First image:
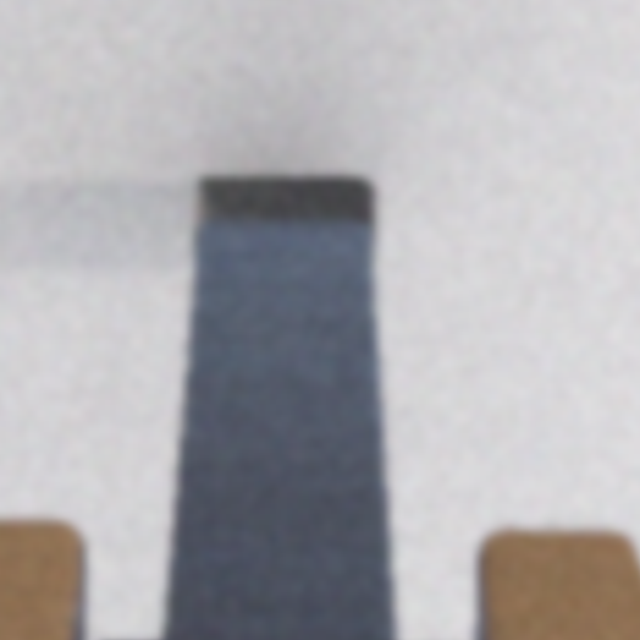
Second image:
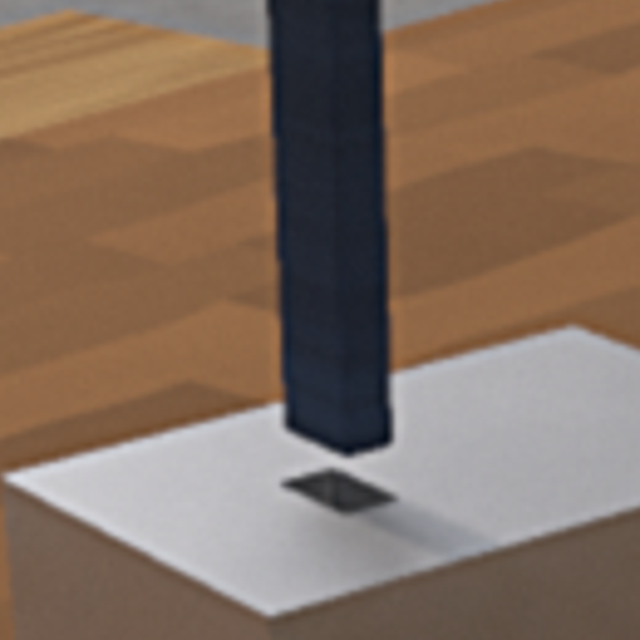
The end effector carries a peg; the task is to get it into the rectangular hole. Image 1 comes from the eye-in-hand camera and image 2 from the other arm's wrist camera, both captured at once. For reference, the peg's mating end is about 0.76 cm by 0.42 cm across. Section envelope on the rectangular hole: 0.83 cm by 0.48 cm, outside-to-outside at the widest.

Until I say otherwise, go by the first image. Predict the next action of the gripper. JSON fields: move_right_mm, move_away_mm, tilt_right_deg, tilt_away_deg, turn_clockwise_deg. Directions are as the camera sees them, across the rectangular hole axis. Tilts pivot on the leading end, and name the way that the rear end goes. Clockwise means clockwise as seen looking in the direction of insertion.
{"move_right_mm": 0.0, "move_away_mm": -0.1, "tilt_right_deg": 0, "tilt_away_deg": 0, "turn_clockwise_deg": 0}
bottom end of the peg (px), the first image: (284, 262)
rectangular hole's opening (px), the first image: (284, 224)
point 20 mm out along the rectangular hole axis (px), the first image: (282, 453)
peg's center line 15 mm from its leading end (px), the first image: (282, 439)
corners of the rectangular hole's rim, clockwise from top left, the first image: (191, 173), (379, 176), (377, 275), (191, 272)
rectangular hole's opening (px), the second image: (339, 490)
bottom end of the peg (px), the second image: (338, 439)
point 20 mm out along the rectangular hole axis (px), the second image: (327, 198)
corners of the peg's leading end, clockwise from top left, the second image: (280, 431), (331, 418), (397, 447), (345, 461)
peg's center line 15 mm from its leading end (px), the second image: (331, 219)
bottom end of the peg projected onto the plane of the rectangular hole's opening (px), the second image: (340, 490)
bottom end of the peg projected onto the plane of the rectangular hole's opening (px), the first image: (284, 227)
